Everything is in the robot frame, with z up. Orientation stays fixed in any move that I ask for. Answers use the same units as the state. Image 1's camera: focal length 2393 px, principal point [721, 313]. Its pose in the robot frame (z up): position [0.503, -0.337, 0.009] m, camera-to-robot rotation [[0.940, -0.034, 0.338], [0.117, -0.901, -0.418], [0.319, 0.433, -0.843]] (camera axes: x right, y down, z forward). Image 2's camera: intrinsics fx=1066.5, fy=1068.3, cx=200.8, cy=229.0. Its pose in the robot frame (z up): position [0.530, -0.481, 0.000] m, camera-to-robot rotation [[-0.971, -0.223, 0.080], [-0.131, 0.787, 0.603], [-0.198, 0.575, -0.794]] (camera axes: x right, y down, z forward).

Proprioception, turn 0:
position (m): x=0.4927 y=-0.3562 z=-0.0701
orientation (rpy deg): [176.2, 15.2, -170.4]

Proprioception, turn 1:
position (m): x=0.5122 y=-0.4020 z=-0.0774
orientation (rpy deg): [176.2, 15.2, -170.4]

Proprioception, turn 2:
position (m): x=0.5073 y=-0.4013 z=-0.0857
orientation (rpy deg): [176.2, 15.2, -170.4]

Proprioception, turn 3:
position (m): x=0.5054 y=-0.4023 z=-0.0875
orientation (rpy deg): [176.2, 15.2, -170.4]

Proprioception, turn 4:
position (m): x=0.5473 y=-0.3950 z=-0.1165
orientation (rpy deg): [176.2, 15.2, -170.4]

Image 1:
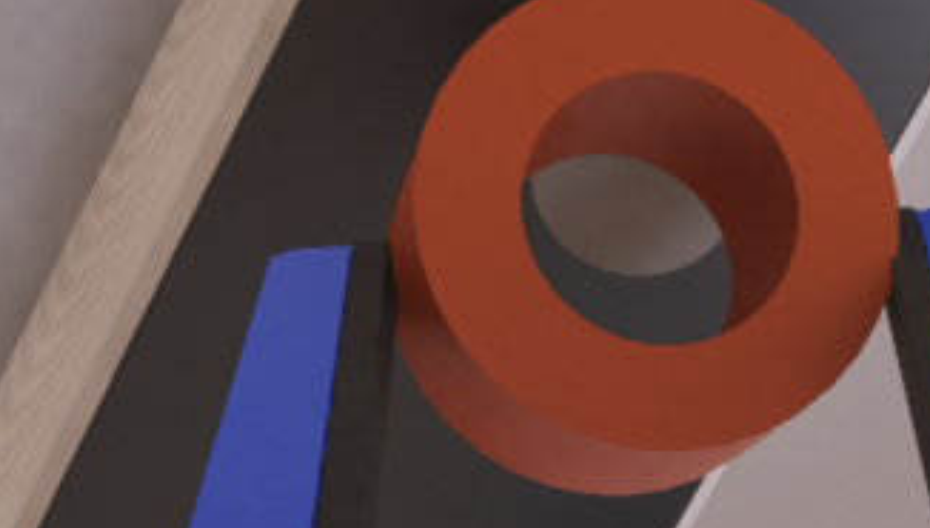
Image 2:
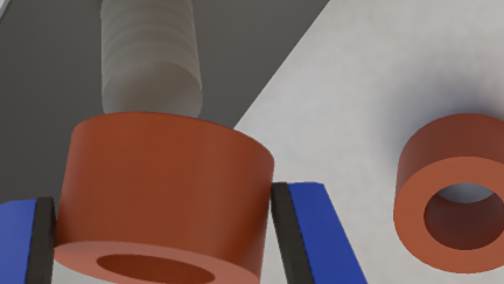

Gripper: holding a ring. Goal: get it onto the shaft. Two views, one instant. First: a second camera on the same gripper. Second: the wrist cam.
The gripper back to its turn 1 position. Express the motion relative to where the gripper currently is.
x=-0.0351 y=-0.0070 z=0.0391
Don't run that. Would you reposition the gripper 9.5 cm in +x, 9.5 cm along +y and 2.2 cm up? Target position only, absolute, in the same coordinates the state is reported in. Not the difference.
x=0.6423 y=-0.3000 z=-0.0945
